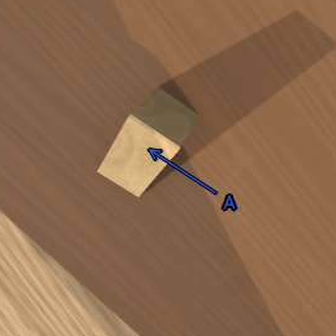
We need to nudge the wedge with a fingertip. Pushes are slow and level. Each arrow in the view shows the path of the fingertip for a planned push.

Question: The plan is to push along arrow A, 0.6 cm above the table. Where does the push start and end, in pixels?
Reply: From [215, 192] to [149, 149]

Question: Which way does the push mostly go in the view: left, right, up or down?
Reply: left

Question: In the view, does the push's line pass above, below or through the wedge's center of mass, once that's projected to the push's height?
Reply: Below it

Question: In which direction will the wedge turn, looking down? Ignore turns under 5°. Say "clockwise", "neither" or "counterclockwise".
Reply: clockwise
